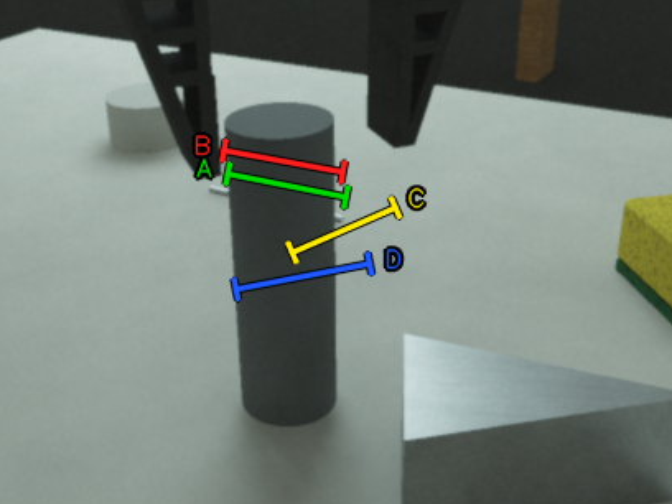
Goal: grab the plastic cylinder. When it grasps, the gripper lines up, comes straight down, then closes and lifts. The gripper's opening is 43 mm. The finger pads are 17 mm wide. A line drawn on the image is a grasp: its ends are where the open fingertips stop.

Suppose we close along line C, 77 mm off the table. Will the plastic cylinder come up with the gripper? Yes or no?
No
